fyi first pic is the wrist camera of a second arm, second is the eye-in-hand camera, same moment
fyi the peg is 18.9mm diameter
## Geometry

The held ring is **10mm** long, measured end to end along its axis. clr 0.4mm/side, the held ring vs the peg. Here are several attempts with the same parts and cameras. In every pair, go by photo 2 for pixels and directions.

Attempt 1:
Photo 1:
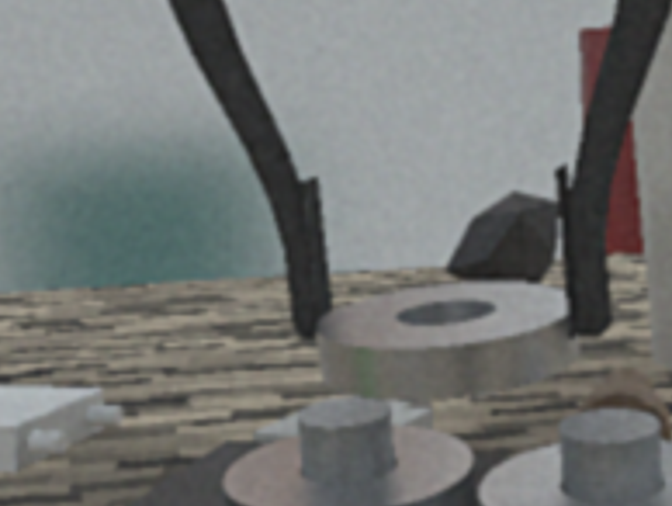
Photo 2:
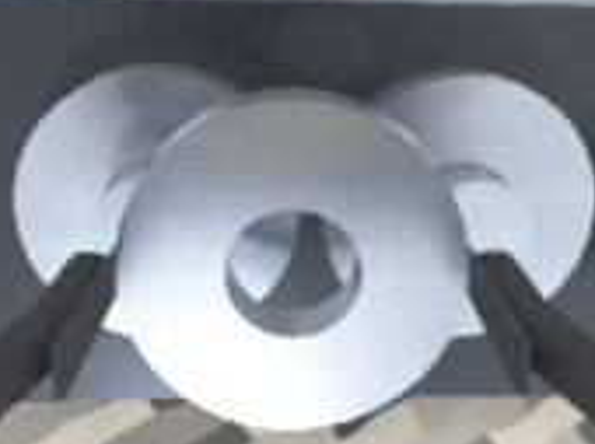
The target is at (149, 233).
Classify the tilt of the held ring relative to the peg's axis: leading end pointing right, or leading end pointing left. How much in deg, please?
Right, 2°

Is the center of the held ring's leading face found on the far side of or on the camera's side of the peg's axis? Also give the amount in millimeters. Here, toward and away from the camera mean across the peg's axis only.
Camera's side, 5.1 mm

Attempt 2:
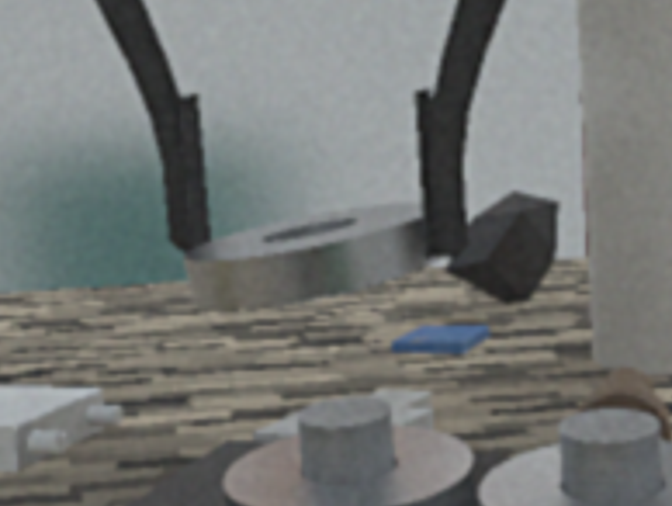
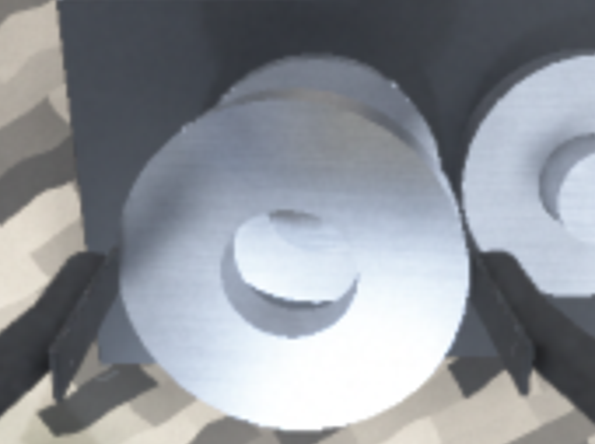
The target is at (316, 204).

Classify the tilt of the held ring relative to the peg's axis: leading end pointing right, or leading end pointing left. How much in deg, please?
Right, 7°

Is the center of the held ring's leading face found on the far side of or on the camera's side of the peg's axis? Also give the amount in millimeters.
Camera's side, 1.0 mm

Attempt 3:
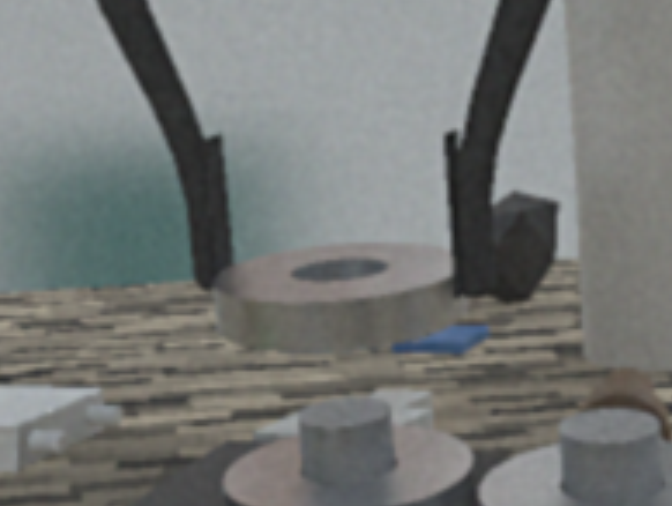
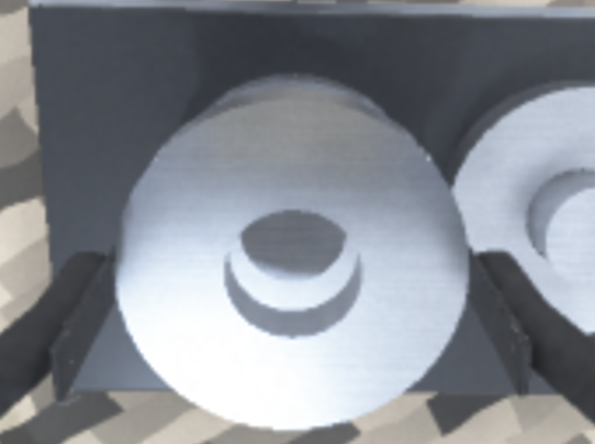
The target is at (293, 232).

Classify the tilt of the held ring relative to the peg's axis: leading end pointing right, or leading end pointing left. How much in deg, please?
0°

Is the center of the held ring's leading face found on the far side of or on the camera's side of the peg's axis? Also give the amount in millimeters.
Camera's side, 3.2 mm

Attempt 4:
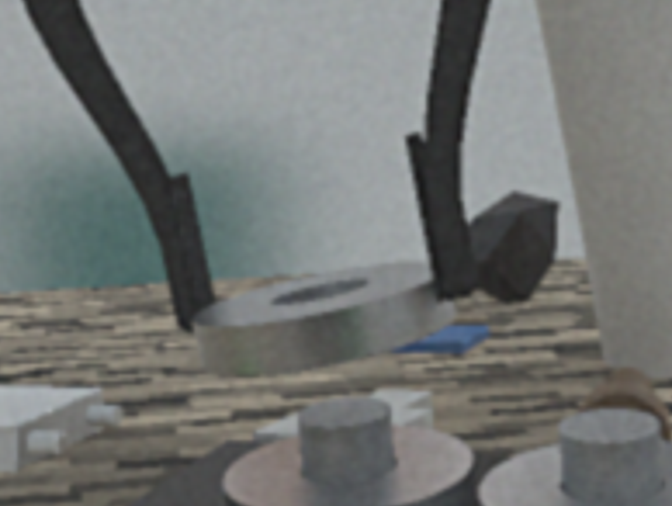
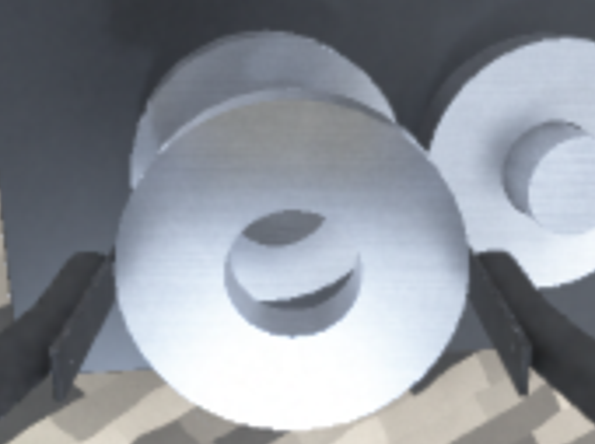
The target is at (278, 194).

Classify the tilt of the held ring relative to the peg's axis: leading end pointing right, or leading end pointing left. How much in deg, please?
Right, 7°

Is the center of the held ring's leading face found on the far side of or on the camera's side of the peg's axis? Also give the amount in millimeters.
Far side, 4.0 mm
